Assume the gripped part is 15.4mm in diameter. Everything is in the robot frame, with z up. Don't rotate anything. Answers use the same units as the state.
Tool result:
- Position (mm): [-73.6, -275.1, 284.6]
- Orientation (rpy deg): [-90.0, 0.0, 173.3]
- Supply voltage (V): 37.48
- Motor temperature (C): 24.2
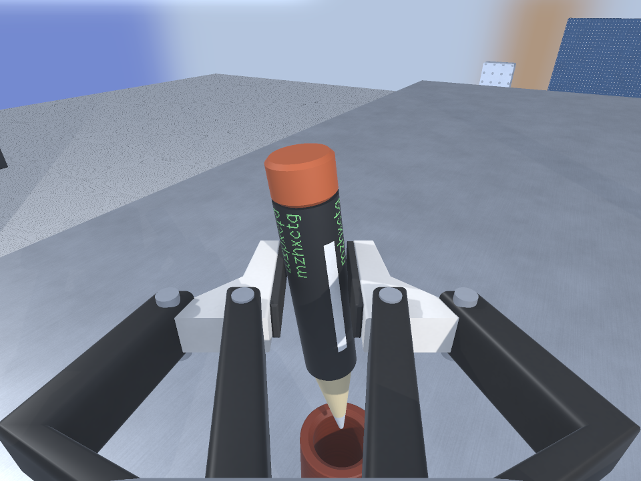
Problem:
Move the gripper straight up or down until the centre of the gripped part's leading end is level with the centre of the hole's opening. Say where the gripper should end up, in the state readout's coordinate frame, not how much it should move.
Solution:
[-73.6, -275.1, 279.4]
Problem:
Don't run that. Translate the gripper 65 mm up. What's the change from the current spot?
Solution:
[0.0, 0.0, 65.0]
